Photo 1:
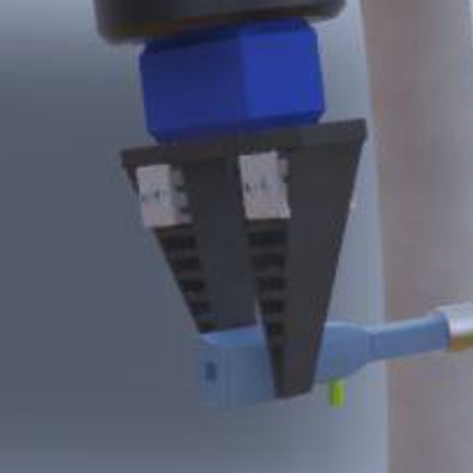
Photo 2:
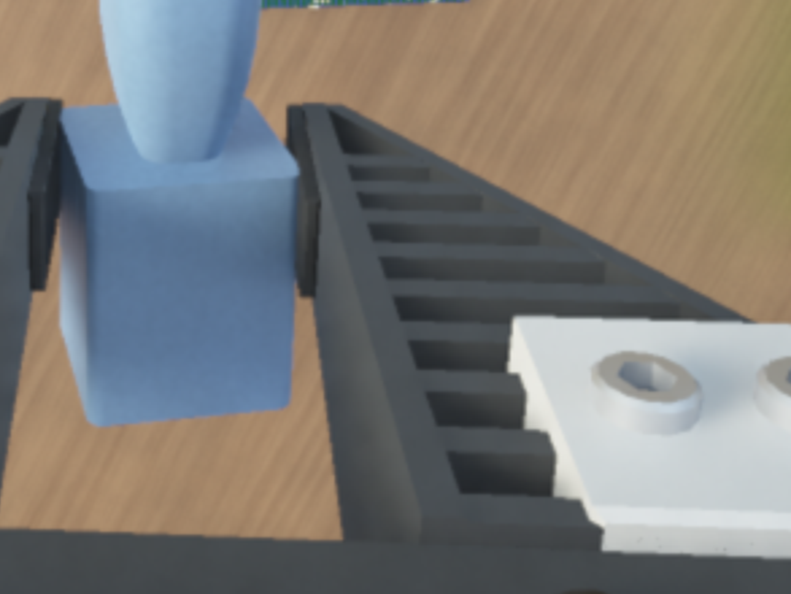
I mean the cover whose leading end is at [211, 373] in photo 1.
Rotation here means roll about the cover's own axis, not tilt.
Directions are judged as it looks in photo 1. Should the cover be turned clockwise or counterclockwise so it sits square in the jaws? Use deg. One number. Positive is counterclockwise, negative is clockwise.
+13
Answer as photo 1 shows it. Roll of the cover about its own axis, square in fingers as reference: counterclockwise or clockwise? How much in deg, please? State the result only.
13° clockwise
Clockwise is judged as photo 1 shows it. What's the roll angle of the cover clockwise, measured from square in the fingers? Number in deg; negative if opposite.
+13
